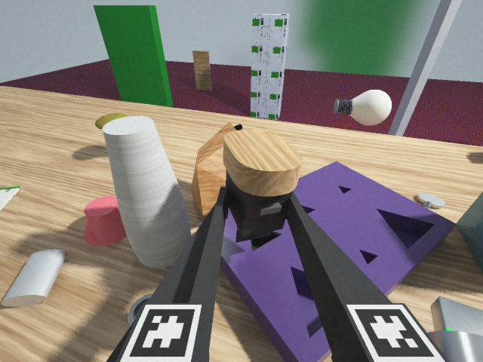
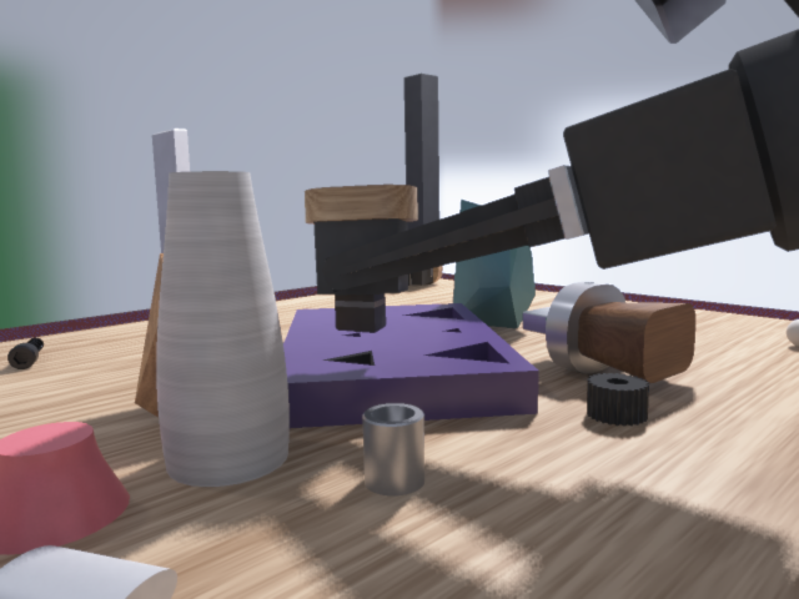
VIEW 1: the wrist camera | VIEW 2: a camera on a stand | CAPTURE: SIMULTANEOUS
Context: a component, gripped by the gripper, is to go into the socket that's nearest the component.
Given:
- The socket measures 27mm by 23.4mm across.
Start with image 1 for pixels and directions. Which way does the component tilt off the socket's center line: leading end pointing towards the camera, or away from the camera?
towards
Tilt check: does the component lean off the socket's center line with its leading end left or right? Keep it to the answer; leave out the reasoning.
left
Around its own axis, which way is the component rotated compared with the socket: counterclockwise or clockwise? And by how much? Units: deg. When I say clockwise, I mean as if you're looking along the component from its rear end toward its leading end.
16° clockwise
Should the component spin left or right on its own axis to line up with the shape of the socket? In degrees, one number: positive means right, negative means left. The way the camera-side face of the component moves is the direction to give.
16
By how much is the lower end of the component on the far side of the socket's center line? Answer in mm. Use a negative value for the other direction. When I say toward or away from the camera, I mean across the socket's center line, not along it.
-13.2
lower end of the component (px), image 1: (249, 232)
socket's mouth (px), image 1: (260, 235)
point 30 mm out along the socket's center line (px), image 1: (262, 208)
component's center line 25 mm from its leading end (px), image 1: (253, 205)
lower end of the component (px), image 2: (365, 330)
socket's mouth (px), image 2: (356, 358)
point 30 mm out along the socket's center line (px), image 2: (354, 300)
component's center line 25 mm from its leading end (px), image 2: (364, 278)
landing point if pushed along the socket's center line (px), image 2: (366, 366)
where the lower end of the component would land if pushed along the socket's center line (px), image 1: (249, 248)
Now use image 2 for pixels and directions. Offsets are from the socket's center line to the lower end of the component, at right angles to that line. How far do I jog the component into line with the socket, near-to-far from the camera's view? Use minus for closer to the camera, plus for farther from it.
+14.9 mm
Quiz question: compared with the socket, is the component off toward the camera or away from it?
Toward it
